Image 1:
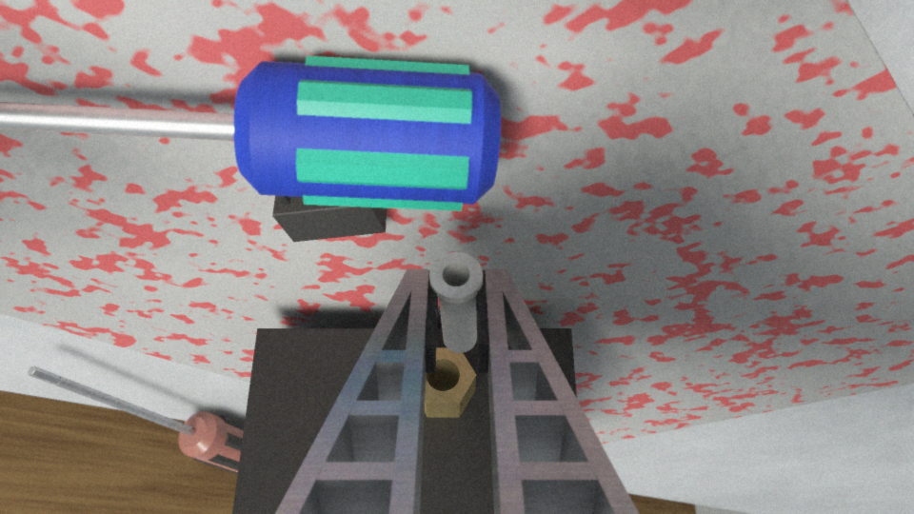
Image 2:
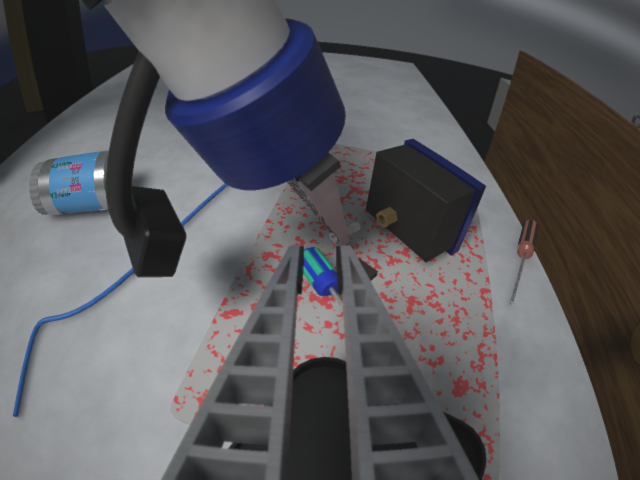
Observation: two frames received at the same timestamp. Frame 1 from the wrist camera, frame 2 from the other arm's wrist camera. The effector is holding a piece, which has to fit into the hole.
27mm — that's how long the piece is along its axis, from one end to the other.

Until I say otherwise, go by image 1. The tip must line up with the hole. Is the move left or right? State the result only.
left
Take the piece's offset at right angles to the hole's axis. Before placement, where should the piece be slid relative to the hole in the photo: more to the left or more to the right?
It should be slid more to the left.
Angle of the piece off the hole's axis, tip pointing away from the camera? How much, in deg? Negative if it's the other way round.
-3
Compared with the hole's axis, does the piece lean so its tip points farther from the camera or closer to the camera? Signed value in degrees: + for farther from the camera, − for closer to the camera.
-3
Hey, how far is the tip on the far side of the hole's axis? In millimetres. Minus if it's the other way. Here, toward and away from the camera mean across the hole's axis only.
-0.2
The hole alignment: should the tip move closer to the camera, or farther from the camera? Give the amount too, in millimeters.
farther, 0.2 mm
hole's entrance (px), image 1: (442, 374)
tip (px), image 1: (460, 337)
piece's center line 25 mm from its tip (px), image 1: (456, 280)
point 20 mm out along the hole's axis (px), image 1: (441, 345)
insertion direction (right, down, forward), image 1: [0.00, 0.47, 0.88]
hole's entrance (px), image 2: (381, 219)
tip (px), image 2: (357, 225)
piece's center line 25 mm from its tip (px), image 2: (335, 237)
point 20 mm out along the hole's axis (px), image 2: (365, 226)
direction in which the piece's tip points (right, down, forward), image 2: [0.81, -0.40, 0.43]
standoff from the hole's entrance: 24.8 mm
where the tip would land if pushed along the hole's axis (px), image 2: (379, 216)
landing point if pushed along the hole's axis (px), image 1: (459, 375)
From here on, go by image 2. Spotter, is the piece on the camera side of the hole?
No
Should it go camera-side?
Yes.
